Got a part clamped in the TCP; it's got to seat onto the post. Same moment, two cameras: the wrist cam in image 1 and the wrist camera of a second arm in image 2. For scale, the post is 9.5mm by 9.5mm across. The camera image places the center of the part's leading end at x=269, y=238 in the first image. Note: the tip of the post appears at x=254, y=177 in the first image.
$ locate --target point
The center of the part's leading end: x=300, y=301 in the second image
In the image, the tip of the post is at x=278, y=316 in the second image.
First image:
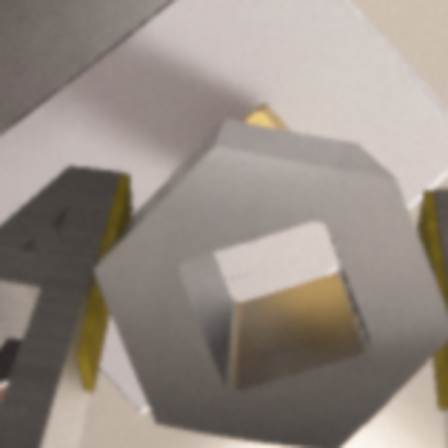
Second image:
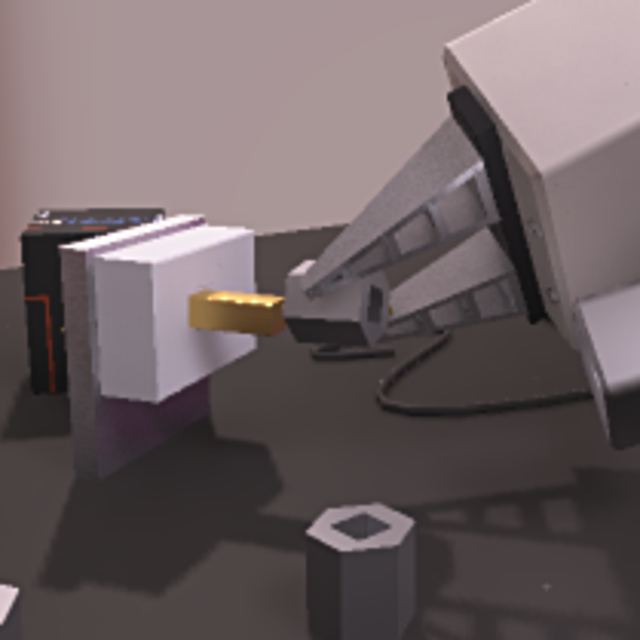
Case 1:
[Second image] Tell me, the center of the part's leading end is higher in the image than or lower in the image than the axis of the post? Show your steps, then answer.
Leading end at x=300, y=301, post at x=278, y=316
Gap along the axis ≈ 5.9 mm
Pushed straight on, it lands at x=281, y=299
Its miss has a component of 18.0 px up in the image
Scale that way ≈ 3.54 px/mm
Offset = 18.0 / 3.54 = 5.1 mm
=> Higher
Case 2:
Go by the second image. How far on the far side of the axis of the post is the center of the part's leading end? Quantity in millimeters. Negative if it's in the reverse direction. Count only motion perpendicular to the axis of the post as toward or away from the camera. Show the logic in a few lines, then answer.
Leading end at x=300, y=301, post at x=278, y=316
Gap along the axis ≈ 5.9 mm
Pushed straight on, it lands at x=281, y=299
Its miss has a component of 1.2 px away from the camera
Scale that way ≈ 1.6 px/mm
Offset = 1.2 / 1.6 = 0.7 mm
=> +0.7
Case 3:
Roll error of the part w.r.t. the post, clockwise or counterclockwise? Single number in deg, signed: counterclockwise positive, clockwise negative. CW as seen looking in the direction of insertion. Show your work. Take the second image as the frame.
Across its leading end, its midline runs from x=296, y=339 to x=305, y=262
Matched to the post, that would run from x=302, y=338 to x=298, y=262
So it's rolled about 22° clockwise
=> -22
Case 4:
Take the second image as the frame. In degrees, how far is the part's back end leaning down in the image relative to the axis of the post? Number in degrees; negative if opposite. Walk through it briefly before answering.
Leading end at x=300, y=301
20 mm back along its center line: x=366, y=304
If it were straight, that would be at x=366, y=307
The difference has a component of 2.9 px up in the image
At about 3.62 px/mm, that's 2.9 / 3.62 = 0.8 mm
Its back end leans asin(0.8 / 20) = 2° that way, so its leading end points down in the image
=> -2
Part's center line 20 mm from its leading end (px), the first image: x=274, y=298
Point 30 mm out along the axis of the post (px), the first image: x=240, y=231
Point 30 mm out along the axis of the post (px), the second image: x=377, y=327
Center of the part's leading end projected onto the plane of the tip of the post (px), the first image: x=270, y=227
